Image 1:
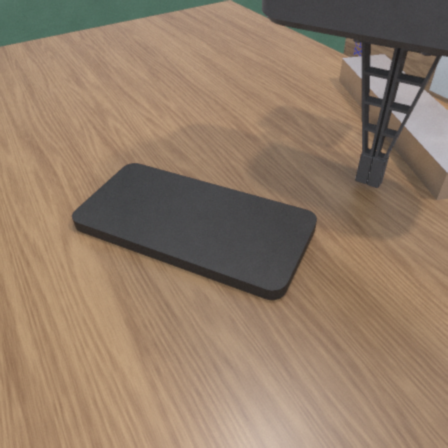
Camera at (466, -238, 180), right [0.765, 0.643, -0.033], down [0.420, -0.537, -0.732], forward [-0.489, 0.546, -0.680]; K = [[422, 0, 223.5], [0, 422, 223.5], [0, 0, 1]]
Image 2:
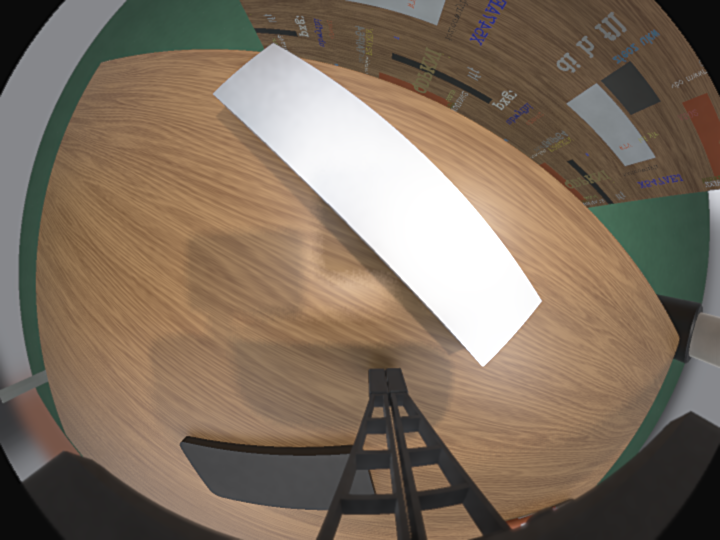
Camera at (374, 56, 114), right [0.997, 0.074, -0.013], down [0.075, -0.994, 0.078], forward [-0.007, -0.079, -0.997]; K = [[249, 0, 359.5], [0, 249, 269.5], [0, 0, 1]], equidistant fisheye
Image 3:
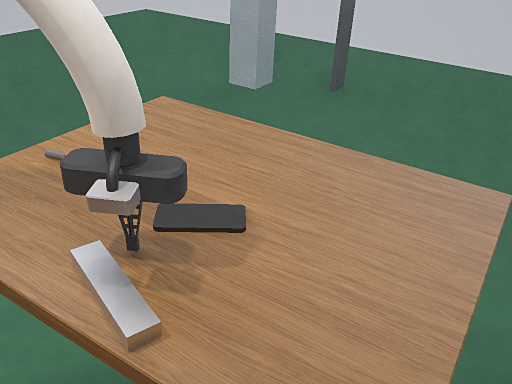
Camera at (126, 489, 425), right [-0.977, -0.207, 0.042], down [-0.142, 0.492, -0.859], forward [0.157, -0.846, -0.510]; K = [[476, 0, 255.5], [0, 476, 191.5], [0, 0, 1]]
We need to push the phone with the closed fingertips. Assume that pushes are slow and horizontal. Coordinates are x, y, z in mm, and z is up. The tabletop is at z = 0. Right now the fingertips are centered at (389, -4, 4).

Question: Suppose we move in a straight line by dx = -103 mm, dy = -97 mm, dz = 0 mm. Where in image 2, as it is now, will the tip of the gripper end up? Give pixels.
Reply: (225, 463)

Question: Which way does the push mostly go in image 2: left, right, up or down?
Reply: left

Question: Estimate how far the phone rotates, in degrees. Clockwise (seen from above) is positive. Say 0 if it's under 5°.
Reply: -15

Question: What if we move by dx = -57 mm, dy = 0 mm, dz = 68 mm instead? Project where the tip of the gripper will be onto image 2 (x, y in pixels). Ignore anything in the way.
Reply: (200, 454)

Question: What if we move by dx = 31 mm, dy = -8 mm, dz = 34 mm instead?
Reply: (462, 428)
